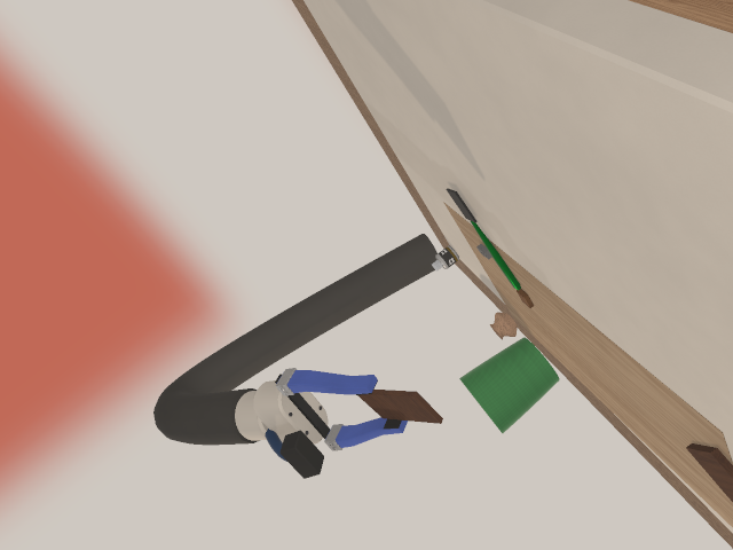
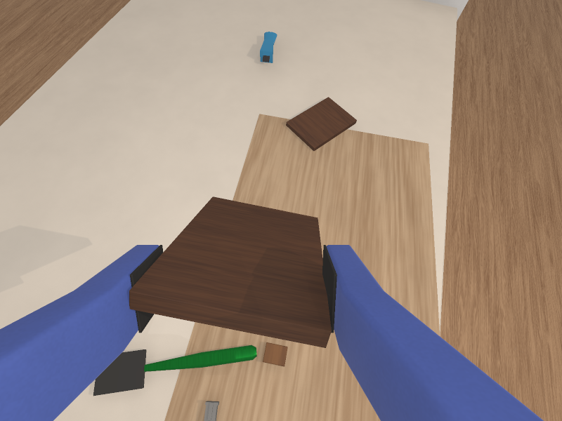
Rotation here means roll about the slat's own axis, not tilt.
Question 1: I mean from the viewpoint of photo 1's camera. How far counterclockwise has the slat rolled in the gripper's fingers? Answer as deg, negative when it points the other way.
10.7
